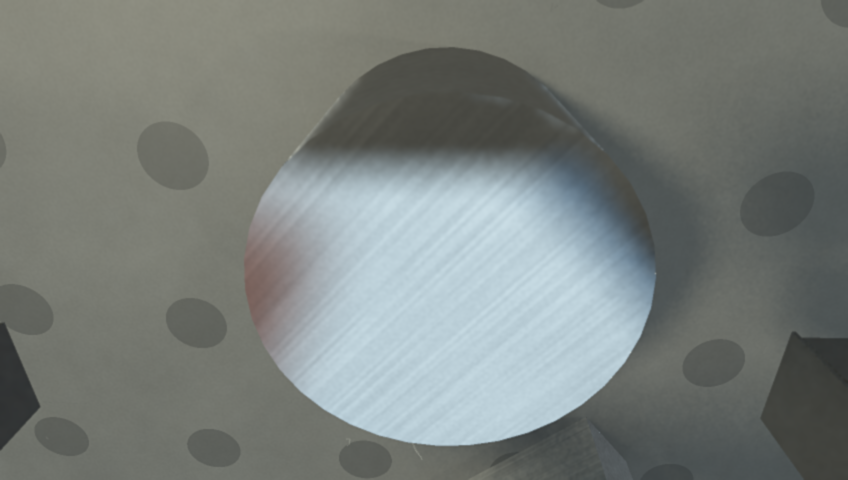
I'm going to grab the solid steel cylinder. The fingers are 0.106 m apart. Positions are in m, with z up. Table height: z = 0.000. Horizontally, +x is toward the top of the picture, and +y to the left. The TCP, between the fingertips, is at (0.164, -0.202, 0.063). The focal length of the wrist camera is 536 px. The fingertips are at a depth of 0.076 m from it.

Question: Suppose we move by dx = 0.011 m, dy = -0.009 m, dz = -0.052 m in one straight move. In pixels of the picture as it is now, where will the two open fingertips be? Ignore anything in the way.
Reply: (209, 171) and (694, 173)

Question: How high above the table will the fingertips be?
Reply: 0.010 m

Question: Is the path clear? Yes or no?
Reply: Yes

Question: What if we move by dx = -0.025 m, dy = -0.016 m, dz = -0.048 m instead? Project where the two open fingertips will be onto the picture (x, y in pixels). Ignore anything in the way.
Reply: (258, 321) and (699, 326)

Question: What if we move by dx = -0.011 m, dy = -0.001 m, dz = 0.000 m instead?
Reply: (53, 425) and (756, 437)

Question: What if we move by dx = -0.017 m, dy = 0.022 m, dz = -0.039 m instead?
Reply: (72, 309) and (549, 314)
